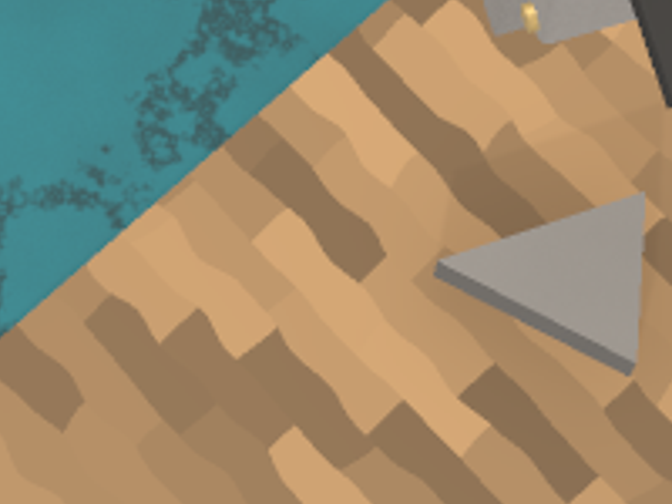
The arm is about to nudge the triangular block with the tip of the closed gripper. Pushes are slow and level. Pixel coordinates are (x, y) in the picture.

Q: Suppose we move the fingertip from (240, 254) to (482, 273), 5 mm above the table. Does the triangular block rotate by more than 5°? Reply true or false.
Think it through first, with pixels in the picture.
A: In the picture, it goes mostly right.
The center of mass is at (569, 279).
The push's line passes through the center of mass.
Pushing right, through the center of mass, slides it with almost no turn.
Answer: false
